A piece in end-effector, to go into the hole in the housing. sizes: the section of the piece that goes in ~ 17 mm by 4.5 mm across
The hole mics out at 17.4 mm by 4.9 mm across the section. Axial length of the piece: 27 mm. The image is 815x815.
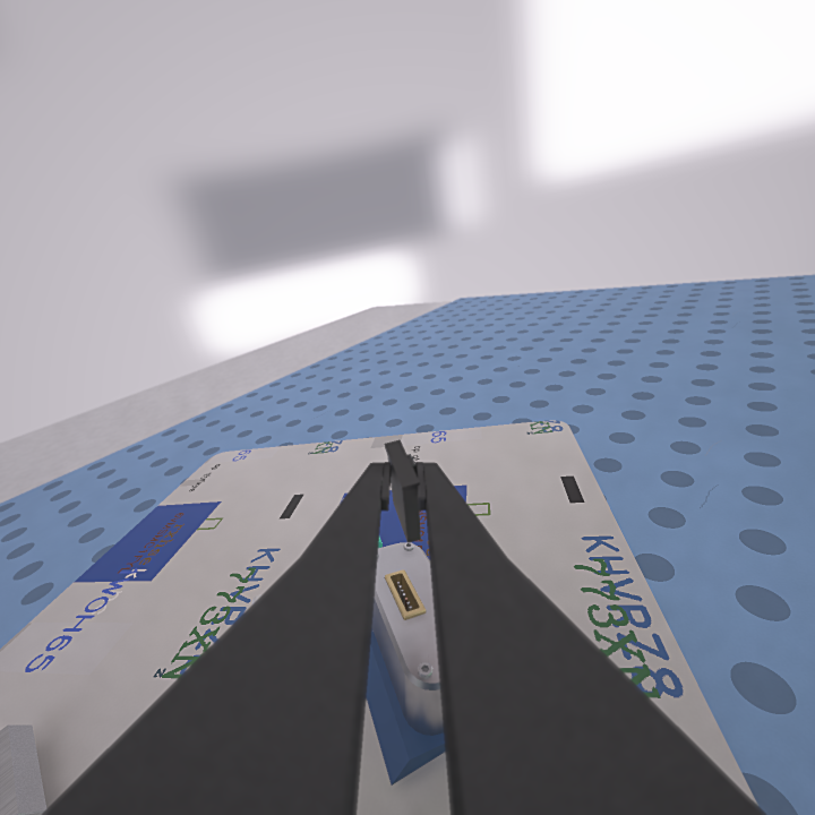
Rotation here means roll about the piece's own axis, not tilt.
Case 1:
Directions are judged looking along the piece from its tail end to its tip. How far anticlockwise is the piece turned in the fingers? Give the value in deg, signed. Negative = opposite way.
17
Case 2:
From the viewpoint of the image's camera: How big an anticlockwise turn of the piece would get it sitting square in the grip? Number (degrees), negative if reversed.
-17
